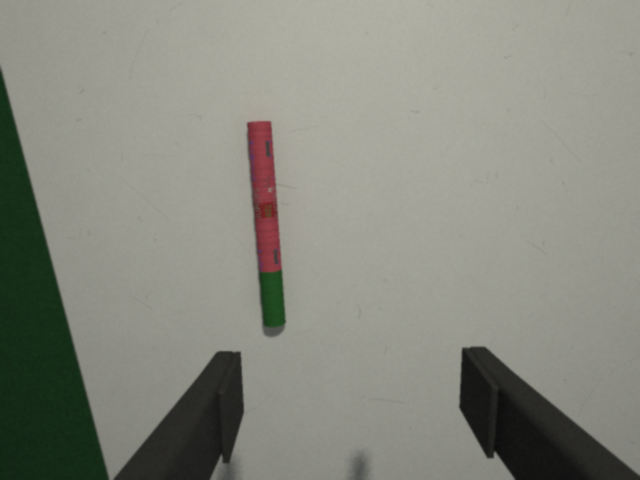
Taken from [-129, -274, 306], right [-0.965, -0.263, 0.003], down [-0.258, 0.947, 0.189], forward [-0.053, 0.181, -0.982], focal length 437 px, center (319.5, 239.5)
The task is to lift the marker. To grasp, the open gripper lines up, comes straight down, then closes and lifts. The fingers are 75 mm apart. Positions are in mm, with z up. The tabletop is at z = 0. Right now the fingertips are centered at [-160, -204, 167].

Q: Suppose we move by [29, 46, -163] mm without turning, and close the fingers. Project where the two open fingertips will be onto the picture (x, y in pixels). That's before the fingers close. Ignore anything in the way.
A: [227, 314] and [330, 312]

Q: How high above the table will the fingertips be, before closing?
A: 3 mm

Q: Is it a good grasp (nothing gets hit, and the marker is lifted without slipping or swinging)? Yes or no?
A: Yes

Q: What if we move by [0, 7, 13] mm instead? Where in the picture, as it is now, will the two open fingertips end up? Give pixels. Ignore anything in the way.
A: [230, 422] and [465, 418]

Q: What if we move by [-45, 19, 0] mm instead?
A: [351, 458] and [561, 454]
